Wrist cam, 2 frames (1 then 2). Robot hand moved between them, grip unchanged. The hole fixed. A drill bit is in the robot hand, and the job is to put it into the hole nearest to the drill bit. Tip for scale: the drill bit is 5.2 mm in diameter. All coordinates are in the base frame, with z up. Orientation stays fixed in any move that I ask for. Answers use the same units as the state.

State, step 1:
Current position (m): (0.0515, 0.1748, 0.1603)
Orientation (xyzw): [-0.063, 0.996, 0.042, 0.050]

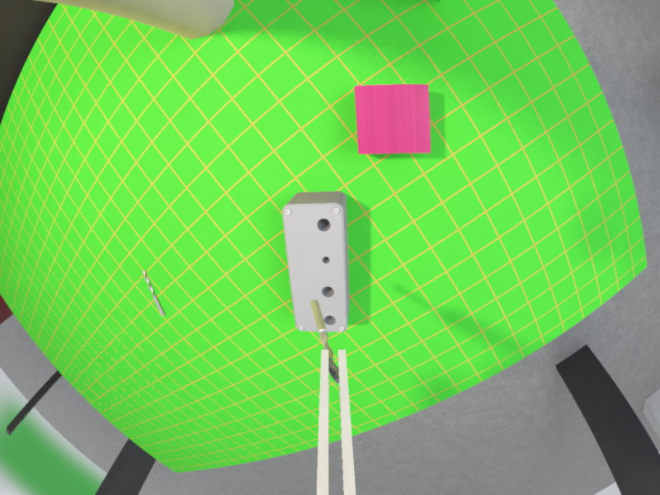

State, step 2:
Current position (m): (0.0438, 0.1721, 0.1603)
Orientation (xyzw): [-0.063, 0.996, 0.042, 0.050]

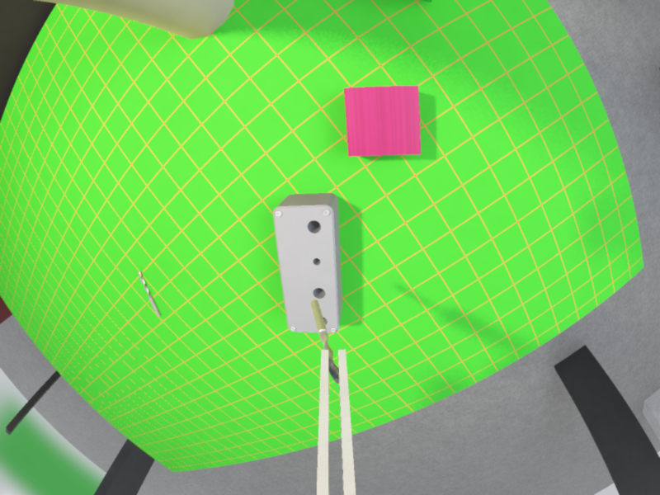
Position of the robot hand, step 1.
(0.0515, 0.1748, 0.1603)
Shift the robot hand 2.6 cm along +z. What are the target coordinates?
(0.0438, 0.1721, 0.1863)
